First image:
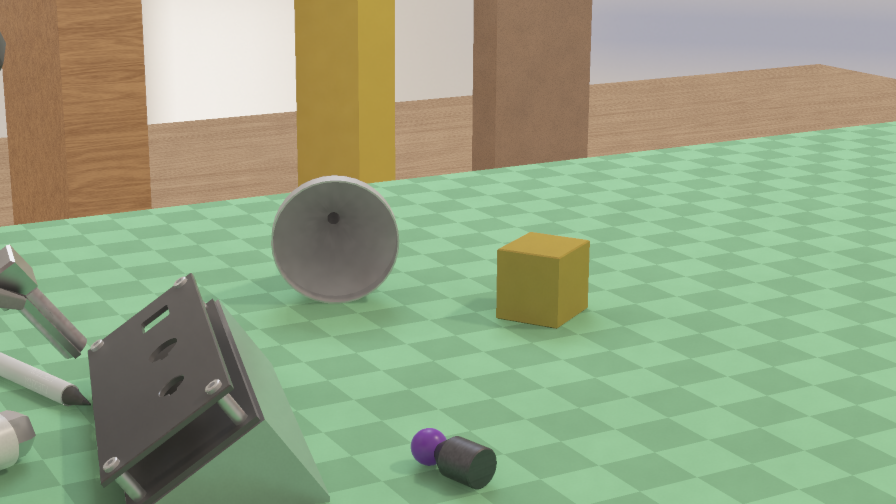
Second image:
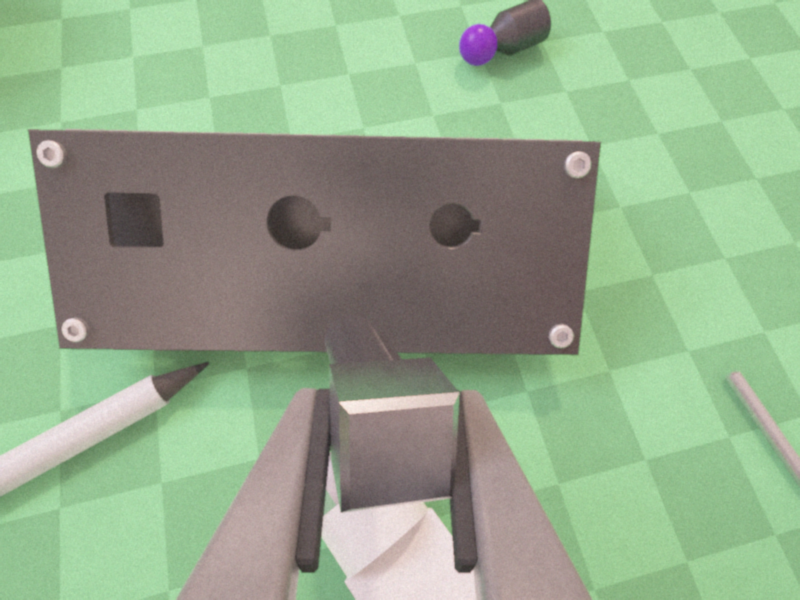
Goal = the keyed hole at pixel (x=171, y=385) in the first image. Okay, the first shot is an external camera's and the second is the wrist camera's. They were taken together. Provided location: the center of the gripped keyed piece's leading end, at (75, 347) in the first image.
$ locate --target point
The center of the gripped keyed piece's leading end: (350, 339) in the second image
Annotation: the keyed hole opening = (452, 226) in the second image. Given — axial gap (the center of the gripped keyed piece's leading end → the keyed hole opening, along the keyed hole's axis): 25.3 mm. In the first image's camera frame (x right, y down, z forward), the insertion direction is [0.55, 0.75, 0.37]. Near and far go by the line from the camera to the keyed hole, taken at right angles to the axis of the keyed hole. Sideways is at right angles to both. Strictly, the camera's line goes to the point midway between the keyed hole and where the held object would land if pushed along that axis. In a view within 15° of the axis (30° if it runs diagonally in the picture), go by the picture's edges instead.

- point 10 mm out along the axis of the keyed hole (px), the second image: (457, 230)
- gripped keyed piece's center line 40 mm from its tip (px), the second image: (394, 439)
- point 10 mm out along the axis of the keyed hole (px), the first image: (153, 364)

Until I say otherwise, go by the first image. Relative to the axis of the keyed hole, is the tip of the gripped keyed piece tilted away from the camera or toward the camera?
away

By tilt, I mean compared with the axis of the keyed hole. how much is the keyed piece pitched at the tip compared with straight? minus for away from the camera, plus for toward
-12.2°

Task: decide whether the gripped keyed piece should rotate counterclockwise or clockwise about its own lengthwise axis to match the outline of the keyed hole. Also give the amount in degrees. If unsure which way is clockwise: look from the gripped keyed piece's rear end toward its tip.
0.0°

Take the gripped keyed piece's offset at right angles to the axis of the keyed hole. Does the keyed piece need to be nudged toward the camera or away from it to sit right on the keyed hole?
Toward it

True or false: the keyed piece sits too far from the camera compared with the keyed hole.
True
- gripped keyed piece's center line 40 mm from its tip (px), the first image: (1, 272)
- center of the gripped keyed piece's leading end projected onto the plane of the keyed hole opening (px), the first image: (120, 398)
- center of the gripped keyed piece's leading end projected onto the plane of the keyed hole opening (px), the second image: (358, 307)
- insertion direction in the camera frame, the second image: [-0.02, -0.23, 0.97]

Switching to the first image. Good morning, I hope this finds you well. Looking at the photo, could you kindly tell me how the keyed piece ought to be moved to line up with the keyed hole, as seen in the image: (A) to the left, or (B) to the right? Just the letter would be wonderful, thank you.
B

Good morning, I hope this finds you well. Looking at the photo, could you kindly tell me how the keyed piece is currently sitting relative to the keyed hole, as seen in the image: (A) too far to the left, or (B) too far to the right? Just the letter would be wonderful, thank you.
A

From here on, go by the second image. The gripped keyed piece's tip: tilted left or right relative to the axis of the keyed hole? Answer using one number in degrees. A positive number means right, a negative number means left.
-12.4

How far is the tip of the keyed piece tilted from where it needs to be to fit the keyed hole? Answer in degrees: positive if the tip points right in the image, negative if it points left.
-12.4°
